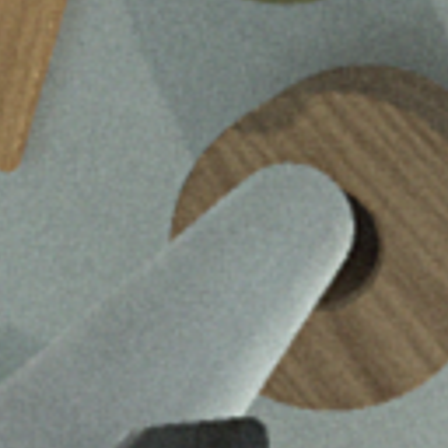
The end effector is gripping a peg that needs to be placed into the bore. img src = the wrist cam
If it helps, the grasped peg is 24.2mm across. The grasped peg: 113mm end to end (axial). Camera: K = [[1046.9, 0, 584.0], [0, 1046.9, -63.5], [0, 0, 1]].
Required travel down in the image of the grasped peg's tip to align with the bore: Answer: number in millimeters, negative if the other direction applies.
9.4
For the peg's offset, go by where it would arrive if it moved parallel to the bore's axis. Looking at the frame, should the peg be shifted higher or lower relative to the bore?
Lower
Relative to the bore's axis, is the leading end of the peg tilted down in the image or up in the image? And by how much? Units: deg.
0°
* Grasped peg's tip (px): (289, 226)
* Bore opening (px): (318, 246)
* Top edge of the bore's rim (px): (317, 187)
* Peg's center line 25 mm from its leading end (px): (247, 273)
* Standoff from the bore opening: 17.1 mm
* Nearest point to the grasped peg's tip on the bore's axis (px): (296, 275)
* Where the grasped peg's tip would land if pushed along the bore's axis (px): (311, 201)
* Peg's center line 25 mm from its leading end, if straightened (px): (247, 273)
